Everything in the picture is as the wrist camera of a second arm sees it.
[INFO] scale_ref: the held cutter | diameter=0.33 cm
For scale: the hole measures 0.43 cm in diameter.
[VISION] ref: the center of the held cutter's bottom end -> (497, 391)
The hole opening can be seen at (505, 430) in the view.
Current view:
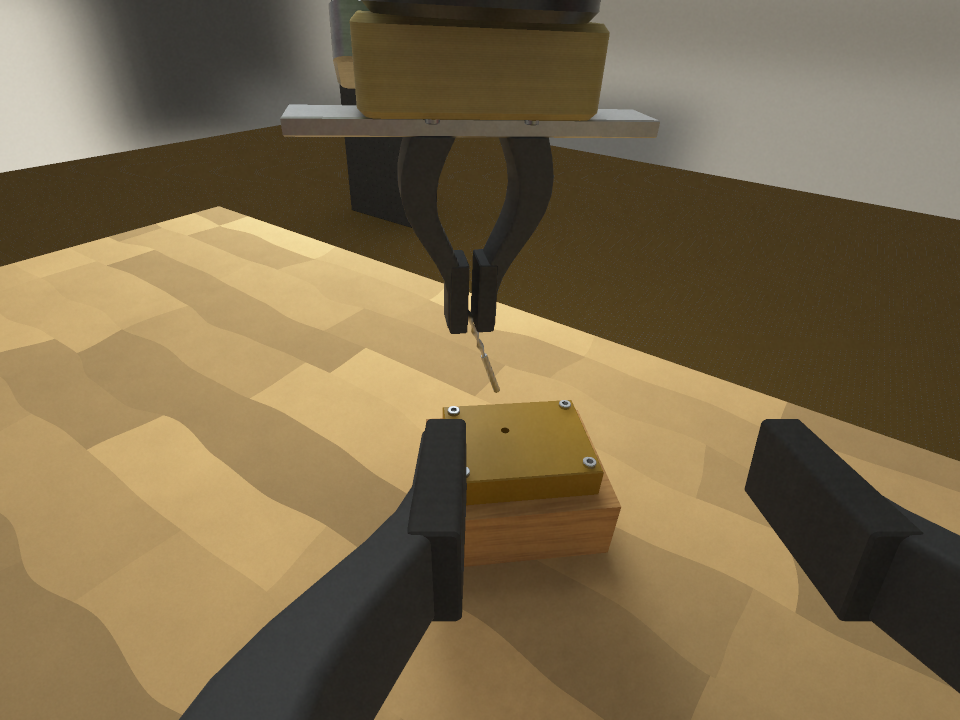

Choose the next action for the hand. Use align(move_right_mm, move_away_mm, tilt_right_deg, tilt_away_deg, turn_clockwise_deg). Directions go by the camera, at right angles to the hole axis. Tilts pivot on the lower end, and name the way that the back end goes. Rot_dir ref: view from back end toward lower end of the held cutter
align(5.7, -5.8, 19, 4, 0)

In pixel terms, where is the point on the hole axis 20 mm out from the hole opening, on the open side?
(508, 399)

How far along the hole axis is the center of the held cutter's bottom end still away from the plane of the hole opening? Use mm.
20.4 mm

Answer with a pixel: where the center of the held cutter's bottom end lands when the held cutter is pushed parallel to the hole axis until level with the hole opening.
(494, 421)

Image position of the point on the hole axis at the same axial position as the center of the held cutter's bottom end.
(508, 399)
